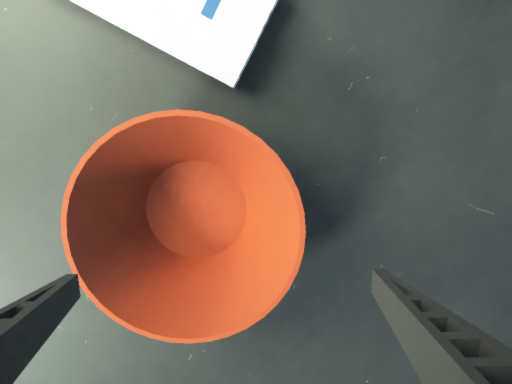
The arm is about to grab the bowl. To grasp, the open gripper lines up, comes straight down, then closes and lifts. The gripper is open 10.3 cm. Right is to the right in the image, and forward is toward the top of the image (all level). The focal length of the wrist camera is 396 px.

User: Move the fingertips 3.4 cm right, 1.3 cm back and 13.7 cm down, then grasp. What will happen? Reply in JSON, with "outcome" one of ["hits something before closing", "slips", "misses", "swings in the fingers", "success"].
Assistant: {"outcome": "swings in the fingers"}

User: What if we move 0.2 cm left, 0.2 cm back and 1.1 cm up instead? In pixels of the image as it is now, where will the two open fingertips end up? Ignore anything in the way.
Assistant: (59, 306) and (376, 300)

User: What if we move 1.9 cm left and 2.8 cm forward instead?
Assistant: (16, 209) and (322, 205)

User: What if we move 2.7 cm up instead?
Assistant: (39, 326) and (399, 320)

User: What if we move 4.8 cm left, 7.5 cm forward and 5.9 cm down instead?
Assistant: (12, 76) and (238, 74)
